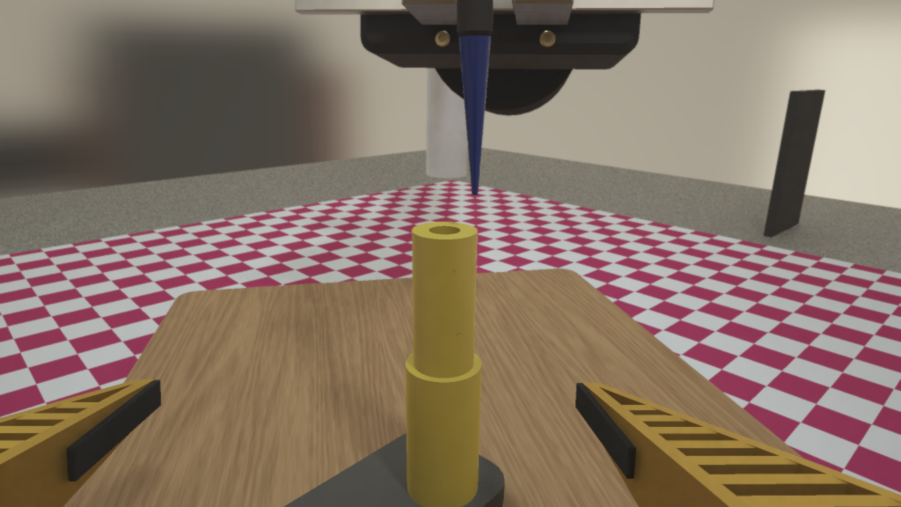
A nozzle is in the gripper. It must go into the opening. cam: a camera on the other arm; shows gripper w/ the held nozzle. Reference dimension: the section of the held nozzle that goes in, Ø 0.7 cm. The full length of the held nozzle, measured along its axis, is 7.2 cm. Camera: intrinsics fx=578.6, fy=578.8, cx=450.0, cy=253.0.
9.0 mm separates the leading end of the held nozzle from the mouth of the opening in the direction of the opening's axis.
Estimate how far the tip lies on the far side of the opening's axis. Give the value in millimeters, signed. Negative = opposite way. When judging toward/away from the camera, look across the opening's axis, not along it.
-1.1
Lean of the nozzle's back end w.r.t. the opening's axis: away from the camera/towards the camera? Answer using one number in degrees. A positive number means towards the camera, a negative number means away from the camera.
-2
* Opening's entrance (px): [444, 230]
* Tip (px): [474, 194]
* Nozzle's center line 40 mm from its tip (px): [474, 11]
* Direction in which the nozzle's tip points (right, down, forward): [0.01, 0.96, 0.28]
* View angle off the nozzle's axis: 80°
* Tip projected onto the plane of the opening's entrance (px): [474, 231]
